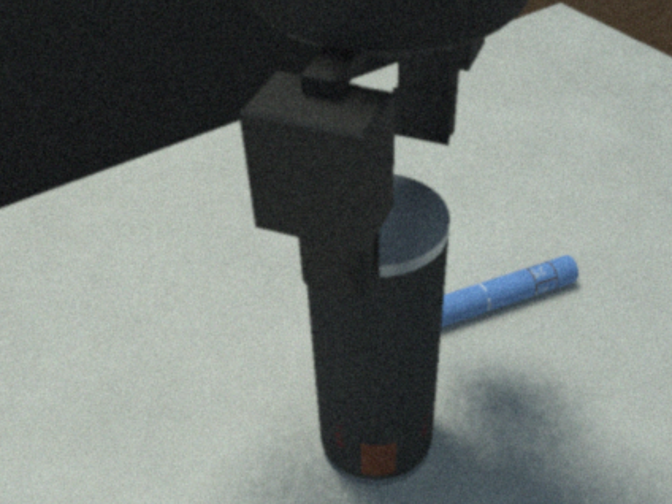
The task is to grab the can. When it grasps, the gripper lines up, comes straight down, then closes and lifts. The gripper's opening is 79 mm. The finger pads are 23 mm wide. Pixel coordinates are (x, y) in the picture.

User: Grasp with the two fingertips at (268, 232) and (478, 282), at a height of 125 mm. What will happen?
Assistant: It's held firmly, and lifts cleanly.
